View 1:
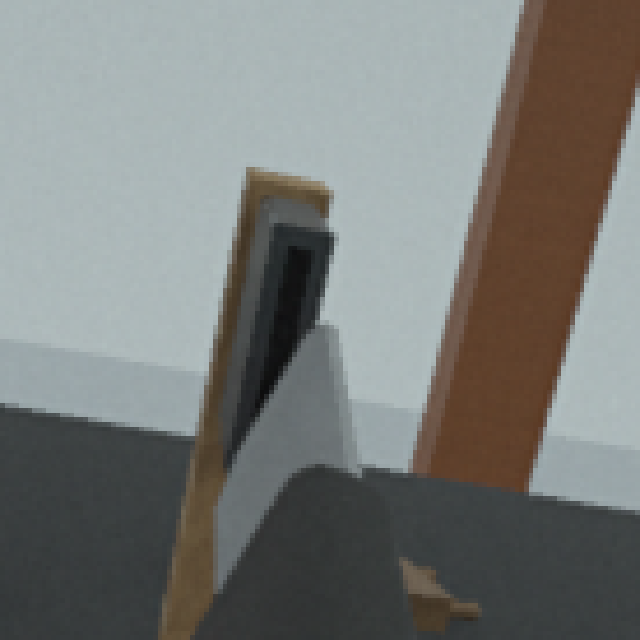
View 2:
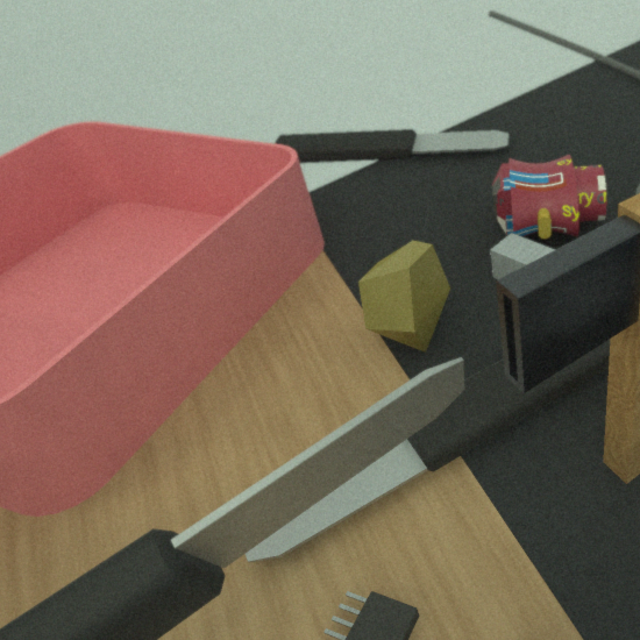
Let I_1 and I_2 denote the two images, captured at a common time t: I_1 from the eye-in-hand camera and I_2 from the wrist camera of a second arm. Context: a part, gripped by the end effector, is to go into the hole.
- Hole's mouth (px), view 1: (278, 358)
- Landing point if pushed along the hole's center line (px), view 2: (509, 346)
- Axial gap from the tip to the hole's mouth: 12 mm
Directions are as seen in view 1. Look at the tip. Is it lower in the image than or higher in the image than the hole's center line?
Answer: Lower
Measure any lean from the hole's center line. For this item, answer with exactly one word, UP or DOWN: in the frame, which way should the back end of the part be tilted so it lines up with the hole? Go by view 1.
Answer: UP
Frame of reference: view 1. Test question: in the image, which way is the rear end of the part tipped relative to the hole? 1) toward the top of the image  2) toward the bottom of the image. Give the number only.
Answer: 2
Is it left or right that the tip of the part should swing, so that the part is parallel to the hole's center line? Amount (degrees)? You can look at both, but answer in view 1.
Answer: 1° left
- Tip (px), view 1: (273, 397)
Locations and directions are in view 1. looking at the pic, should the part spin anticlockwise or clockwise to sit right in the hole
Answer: anticlockwise
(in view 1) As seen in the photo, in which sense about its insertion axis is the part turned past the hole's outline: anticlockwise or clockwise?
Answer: clockwise
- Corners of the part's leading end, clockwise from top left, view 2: (461, 357), (463, 359), (464, 389), (462, 386)
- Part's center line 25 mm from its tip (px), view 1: (278, 469)
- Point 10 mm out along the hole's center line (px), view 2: (472, 362)
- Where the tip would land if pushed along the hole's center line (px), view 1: (269, 379)
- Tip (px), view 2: (463, 374)
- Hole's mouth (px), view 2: (510, 339)
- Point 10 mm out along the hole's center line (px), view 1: (282, 372)
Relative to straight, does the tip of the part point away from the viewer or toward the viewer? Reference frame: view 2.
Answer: toward
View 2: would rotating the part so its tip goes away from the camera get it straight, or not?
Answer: yes
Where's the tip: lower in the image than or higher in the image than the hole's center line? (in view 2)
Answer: Lower
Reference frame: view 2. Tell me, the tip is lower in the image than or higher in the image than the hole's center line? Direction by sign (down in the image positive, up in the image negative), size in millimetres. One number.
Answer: 1
